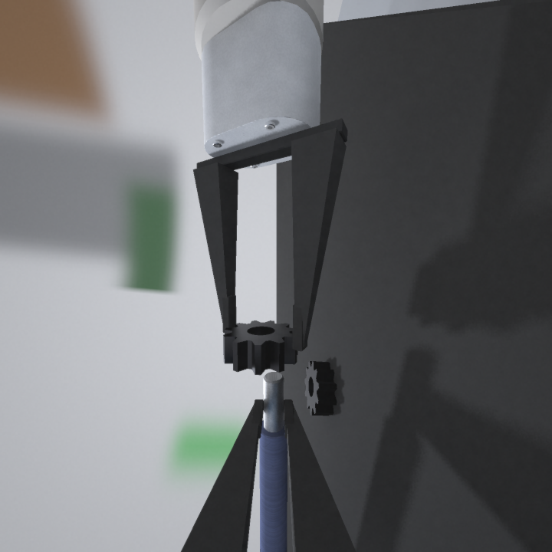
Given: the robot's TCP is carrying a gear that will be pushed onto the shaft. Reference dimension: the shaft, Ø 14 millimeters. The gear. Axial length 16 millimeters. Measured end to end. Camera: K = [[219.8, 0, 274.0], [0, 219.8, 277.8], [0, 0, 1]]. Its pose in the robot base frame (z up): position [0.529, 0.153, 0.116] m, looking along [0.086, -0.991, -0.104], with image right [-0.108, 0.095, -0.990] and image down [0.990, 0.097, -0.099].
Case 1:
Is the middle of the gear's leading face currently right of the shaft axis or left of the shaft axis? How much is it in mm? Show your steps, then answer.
Leading end at (261, 355), shaft at (273, 376)
Gap along the axis ≈ 18.9 mm
Pushed straight on, it lands at (261, 384)
Its miss has a component of 12.5 px left
Scale that way ≈ 1.51 px/mm
Offset = 12.5 / 1.51 = 8.3 mm
Answer: 8.3 mm left
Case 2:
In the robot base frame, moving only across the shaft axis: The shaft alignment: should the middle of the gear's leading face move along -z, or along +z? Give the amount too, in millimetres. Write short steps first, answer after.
Move right ≈ 8.3 mm, along [-0.11, 0.06, -0.99]
Move farther from the camera ≈ 9.3 mm, along [-0.01, -1.00, -0.06]
z: 8.3 × -0.99 + 9.3 × -0.06 = -8.8 mm
Answer: 8.8 mm -z
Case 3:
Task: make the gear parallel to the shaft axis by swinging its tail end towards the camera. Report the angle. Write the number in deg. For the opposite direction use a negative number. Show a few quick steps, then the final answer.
If it were straight, the gear would be seen about 65° from end-on
It's seen about 66° from end-on
Its tail end leans 66 - 65 = 1° farther from the camera, so its leading end points closer to the camera
Answer: 1
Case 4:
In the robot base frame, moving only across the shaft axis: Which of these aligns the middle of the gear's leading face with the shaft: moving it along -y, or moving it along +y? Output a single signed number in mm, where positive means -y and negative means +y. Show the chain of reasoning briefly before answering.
Move right ≈ 8.3 mm, along [-0.11, 0.06, -0.99]
Move farther from the camera ≈ 9.3 mm, along [-0.01, -1.00, -0.06]
y: 8.3 × 0.06 + 9.3 × -1.0 = -8.8 mm
Answer: 8.8
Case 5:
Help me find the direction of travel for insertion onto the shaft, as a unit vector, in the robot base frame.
[0.99, 0.00, -0.11]
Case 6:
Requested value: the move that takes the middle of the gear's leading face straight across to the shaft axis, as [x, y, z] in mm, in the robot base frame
[-1.0, -8.8, -8.8]
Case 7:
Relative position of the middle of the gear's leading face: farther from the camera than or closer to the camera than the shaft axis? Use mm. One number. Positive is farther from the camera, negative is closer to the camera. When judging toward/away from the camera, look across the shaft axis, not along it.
-9.3
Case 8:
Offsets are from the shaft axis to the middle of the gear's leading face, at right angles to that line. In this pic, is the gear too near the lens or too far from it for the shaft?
Too near
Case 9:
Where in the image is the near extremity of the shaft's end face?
(273, 380)
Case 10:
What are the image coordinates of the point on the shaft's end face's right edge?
(282, 376)
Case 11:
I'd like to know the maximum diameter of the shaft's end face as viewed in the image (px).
17
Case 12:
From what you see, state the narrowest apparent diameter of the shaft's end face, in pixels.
9
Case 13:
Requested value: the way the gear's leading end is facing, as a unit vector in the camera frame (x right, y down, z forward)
[0.00, 1.00, 0.08]
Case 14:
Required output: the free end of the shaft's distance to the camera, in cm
16.5 cm
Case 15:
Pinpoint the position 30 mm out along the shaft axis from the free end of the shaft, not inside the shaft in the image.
(273, 333)
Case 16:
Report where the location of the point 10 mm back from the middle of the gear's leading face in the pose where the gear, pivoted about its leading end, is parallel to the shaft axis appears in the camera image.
(260, 340)
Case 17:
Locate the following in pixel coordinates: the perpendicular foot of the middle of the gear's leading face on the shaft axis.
(273, 349)
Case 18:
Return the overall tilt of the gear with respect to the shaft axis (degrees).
1
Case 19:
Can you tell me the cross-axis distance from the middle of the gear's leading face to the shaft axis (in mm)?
12.4
